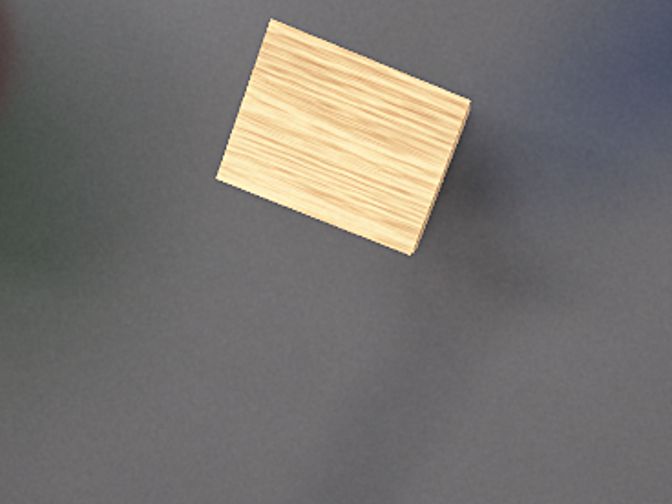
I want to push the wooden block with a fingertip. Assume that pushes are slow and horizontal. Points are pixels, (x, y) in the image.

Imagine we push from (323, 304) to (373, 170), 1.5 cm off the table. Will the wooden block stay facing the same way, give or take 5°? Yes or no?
No
